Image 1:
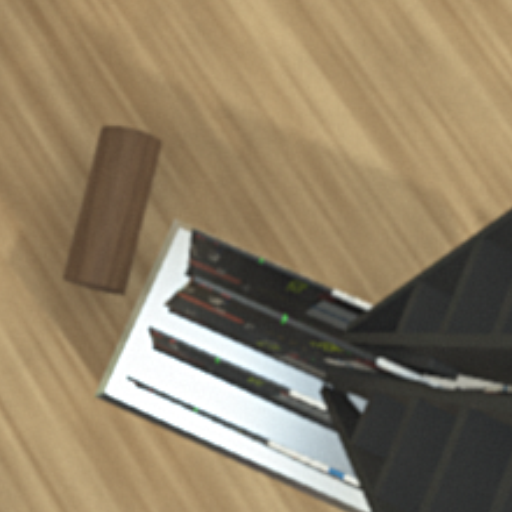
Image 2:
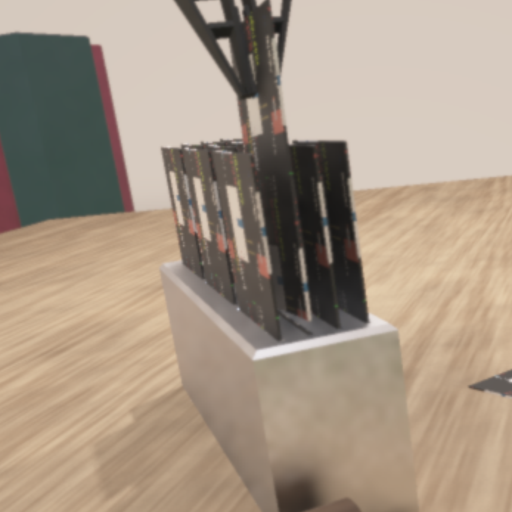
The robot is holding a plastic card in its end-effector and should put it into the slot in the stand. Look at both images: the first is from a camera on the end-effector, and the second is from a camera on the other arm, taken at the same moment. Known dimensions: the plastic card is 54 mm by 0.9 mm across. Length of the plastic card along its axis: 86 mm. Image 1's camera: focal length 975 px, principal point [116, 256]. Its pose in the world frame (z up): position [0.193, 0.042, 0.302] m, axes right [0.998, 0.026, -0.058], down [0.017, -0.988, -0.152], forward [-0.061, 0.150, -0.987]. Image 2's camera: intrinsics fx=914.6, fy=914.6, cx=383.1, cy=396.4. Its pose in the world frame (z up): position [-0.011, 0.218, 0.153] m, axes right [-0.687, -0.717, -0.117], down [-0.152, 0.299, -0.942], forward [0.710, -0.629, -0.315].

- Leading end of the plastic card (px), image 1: [279, 356]
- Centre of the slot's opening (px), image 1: [286, 360]
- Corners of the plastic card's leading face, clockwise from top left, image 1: [170, 304], [391, 404], [390, 408], [168, 308]
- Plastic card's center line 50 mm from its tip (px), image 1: [329, 361]
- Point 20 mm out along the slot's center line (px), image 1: [297, 355]
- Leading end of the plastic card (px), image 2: [286, 311]
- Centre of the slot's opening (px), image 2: [286, 317]
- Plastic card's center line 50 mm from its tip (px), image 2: [264, 146]
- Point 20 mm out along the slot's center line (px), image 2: [276, 254]
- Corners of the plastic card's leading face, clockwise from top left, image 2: [266, 304], [269, 304], [310, 320], [307, 321]
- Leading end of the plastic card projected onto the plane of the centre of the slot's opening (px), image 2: [287, 318]
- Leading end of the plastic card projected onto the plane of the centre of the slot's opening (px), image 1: [278, 356]

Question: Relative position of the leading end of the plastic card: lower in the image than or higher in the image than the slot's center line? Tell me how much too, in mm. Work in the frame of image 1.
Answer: Higher, 1 mm

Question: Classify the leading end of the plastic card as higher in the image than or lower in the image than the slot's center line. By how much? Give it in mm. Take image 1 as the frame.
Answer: Higher, 1 mm

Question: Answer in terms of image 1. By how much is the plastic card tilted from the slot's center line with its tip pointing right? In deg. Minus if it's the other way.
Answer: -3

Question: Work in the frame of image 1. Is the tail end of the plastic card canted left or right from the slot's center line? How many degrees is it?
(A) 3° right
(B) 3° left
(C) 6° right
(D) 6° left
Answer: A

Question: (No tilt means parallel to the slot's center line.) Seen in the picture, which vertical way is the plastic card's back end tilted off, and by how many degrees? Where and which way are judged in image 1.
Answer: Down, 4°

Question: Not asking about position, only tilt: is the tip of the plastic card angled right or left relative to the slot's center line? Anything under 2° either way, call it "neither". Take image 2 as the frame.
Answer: neither
